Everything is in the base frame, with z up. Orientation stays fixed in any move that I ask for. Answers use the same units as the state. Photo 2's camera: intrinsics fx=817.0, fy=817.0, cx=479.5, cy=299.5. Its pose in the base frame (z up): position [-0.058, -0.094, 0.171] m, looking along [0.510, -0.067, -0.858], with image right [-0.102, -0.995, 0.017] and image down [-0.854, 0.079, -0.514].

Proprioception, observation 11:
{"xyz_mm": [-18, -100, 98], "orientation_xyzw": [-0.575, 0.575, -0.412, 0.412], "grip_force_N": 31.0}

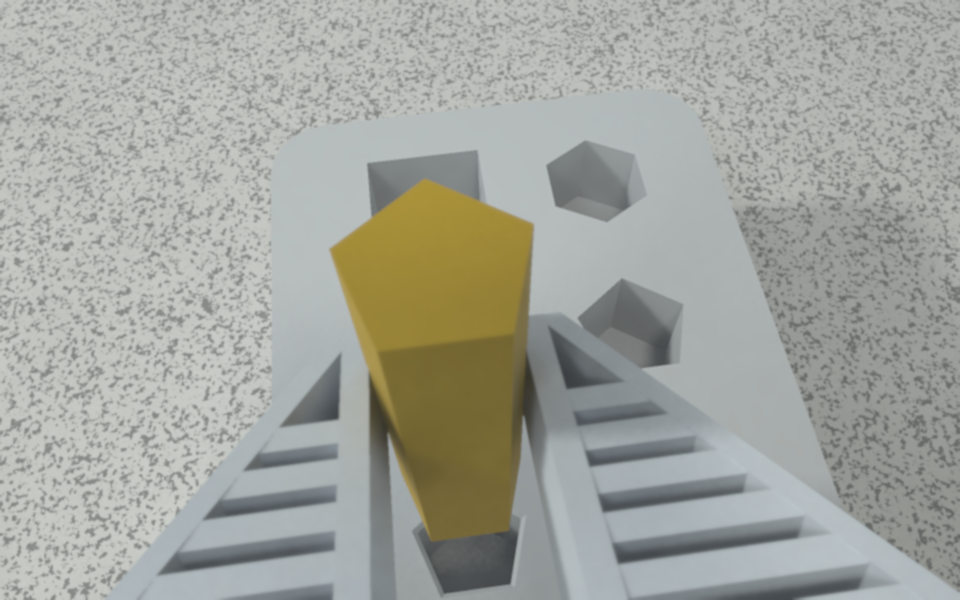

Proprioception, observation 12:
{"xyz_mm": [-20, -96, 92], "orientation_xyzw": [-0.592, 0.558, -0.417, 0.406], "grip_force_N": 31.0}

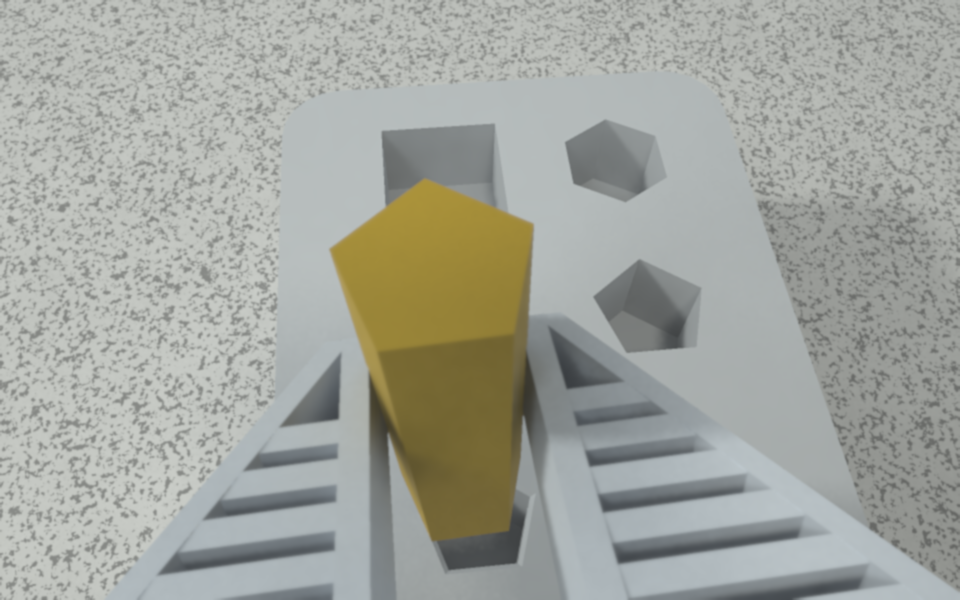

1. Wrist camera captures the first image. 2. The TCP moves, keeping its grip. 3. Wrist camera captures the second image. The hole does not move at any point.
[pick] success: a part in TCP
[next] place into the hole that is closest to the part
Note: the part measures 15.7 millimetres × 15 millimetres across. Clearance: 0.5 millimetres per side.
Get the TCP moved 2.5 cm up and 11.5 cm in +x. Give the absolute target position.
[95, -96, 117]
